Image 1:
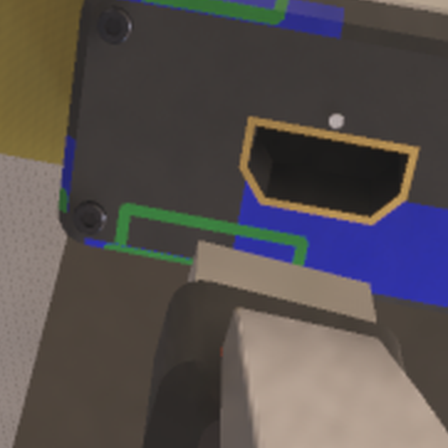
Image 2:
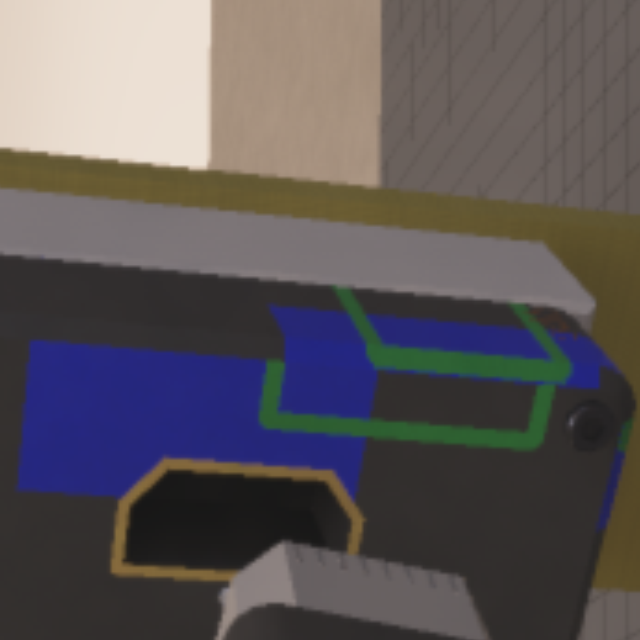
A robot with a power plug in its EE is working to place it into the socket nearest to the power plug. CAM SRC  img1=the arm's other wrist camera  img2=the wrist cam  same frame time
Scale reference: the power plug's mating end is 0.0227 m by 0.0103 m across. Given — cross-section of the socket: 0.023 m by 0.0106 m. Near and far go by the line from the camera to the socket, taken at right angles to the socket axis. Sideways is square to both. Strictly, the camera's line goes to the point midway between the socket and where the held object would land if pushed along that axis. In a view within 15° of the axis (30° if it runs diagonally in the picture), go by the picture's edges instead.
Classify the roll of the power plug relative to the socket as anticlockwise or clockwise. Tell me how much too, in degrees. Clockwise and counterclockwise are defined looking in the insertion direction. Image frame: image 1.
6° clockwise
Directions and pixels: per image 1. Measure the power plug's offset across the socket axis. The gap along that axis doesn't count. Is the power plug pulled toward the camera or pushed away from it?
pushed
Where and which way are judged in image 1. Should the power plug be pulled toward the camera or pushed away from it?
pulled
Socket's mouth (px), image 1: (324, 173)
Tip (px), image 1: (273, 297)
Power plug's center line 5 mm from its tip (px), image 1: (273, 312)
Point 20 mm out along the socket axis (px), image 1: (319, 219)
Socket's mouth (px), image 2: (240, 523)
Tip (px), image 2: (356, 611)
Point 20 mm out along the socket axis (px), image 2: (273, 611)
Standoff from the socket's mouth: 33.3 mm
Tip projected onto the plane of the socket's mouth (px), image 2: (290, 463)
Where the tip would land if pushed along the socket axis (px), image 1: (288, 211)
